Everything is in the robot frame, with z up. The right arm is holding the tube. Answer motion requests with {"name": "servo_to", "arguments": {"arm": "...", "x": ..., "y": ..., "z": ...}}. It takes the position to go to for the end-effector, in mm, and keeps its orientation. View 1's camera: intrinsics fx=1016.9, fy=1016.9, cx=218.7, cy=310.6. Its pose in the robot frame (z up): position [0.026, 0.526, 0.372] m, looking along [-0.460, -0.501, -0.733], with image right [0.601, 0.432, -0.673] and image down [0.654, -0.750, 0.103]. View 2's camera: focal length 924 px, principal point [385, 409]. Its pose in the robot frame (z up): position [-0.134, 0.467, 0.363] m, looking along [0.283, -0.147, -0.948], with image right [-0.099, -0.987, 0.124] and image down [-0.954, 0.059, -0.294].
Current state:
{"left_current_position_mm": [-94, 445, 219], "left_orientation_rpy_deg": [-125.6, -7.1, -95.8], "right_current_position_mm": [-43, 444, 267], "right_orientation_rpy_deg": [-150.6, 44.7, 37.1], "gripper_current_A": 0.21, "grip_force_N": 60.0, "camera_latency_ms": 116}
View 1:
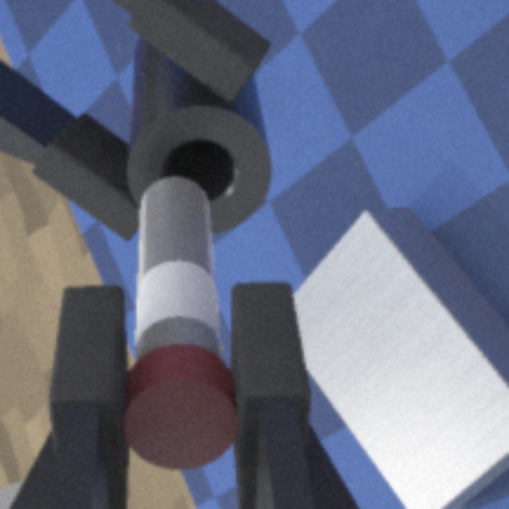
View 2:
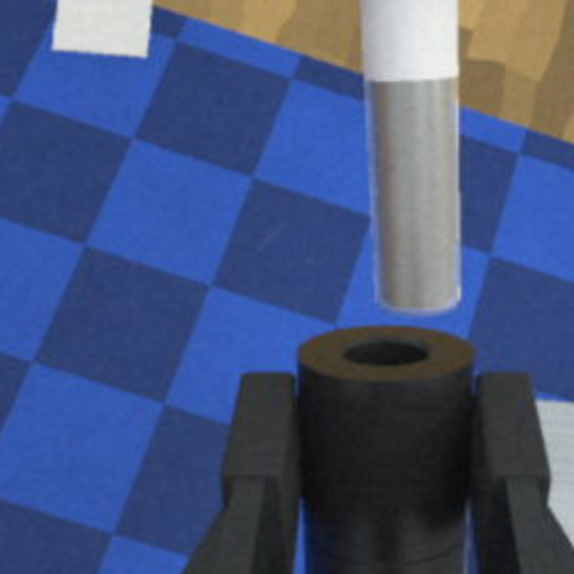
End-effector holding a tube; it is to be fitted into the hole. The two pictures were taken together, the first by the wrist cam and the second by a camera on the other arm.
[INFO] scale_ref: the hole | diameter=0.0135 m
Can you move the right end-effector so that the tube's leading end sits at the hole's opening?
{"name": "servo_to", "arguments": {"arm": "right", "x": -47, "y": 448, "z": 259}}
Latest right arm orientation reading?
[-150.6, 44.7, 37.1]
